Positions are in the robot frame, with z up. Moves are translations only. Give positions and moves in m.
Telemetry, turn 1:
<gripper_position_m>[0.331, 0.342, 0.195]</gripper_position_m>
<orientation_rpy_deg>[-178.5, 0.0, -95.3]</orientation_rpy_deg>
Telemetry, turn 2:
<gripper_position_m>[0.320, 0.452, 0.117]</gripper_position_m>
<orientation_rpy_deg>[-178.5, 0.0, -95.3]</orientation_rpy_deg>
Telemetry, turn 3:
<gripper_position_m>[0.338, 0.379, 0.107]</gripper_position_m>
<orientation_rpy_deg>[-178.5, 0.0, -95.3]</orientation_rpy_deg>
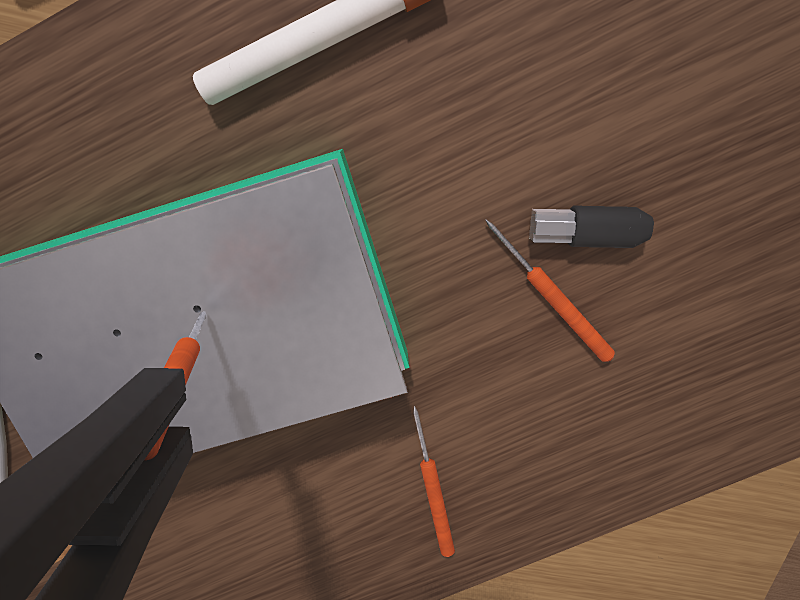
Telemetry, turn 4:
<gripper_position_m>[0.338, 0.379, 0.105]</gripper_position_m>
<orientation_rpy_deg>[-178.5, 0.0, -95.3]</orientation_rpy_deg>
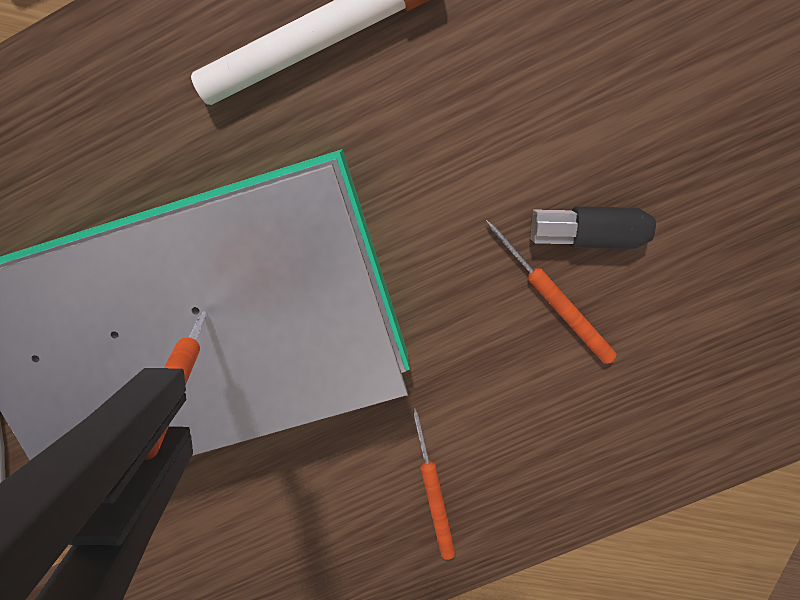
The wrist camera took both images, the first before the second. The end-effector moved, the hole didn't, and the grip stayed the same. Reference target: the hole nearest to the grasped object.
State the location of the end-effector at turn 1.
[0.331, 0.342, 0.195]
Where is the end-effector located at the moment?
[0.338, 0.379, 0.105]
